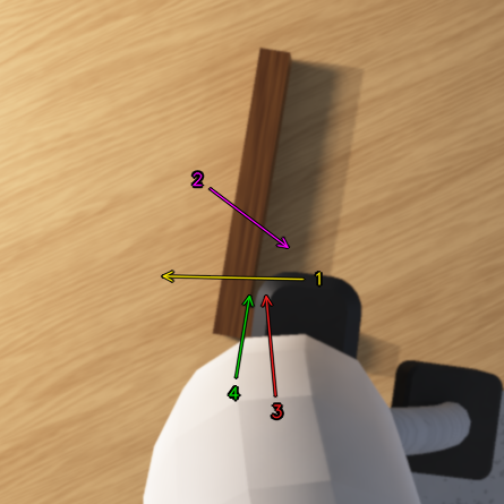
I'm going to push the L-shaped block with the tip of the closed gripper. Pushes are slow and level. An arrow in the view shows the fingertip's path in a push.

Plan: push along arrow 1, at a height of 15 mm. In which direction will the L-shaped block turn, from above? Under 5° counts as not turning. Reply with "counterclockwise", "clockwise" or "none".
clockwise
